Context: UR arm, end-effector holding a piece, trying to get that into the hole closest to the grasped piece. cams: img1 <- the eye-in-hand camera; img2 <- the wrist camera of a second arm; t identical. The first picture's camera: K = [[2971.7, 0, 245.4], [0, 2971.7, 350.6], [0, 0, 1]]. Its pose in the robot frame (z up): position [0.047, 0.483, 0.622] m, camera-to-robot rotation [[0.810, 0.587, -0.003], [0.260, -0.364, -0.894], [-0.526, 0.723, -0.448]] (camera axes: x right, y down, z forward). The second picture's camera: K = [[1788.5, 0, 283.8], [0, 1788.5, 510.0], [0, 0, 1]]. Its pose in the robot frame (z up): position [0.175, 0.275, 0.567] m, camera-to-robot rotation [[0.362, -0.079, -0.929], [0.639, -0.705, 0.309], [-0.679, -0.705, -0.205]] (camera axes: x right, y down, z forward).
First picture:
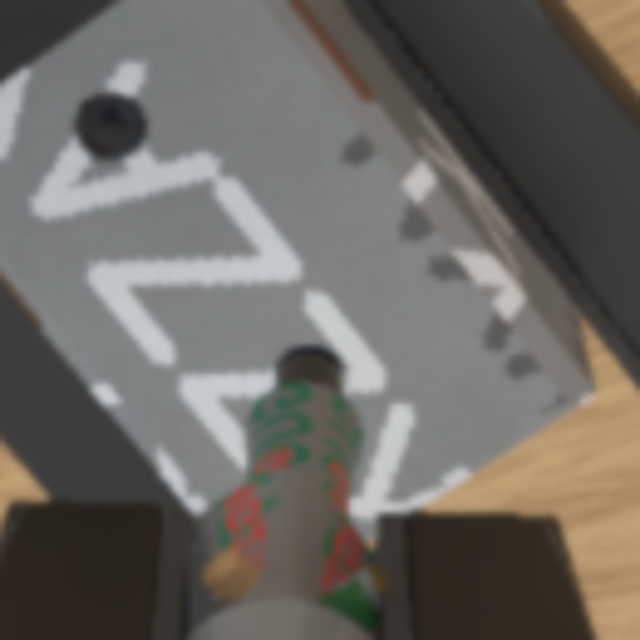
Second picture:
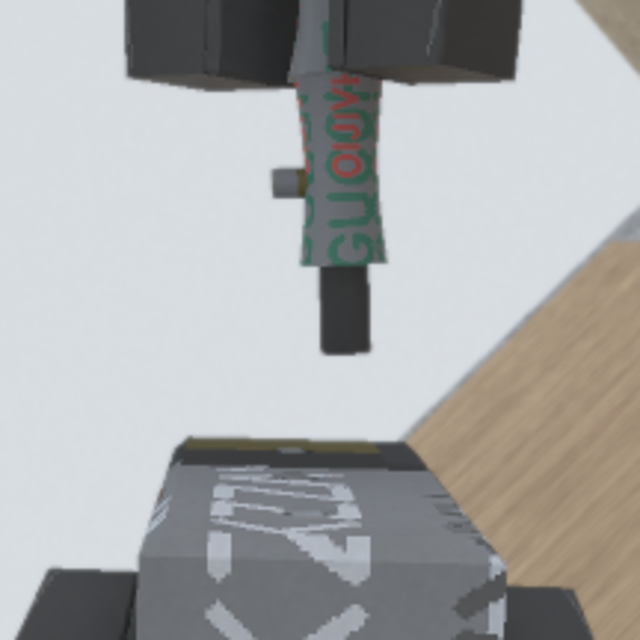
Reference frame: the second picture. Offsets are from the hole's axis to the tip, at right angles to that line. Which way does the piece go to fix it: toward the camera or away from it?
Toward the camera, 4.3 mm.
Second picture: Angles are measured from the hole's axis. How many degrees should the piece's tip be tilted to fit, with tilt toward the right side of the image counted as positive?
-3°
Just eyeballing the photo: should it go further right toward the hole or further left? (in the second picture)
It should go further left.
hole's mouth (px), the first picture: (309, 378)
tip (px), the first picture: (308, 381)
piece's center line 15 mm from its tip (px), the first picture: (297, 508)
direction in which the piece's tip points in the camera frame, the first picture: [0.06, -0.44, 0.90]
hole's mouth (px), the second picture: (306, 512)
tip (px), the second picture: (346, 353)
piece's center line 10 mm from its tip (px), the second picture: (342, 221)
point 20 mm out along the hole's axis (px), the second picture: (314, 244)
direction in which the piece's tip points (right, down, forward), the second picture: [0.03, 0.99, 0.16]
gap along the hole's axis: 11.8 mm
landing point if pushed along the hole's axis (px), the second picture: (341, 504)
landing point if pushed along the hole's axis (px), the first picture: (307, 302)
